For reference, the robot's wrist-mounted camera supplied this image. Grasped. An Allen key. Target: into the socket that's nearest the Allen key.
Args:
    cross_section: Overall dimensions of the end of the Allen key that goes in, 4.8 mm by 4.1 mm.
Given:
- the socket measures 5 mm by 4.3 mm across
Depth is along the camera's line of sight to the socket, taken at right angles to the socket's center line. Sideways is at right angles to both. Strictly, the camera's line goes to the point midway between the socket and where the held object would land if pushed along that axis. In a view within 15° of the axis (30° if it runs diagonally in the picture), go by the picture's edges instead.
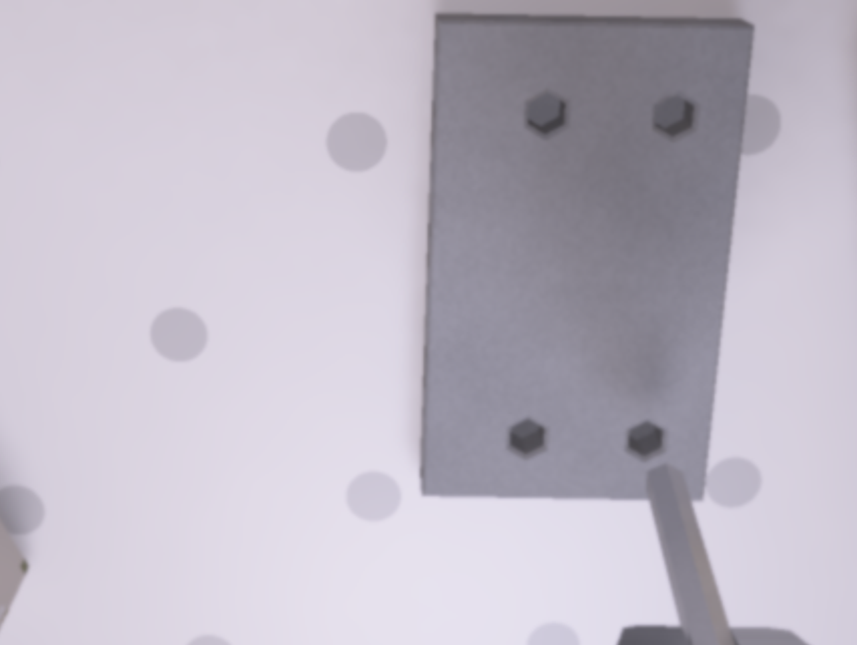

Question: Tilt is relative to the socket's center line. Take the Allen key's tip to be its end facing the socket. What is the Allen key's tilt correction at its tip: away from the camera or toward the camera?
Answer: The tip needs 3° away from the camera.
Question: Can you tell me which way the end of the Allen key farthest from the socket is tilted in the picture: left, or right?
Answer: Left
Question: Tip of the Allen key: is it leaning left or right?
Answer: Right.
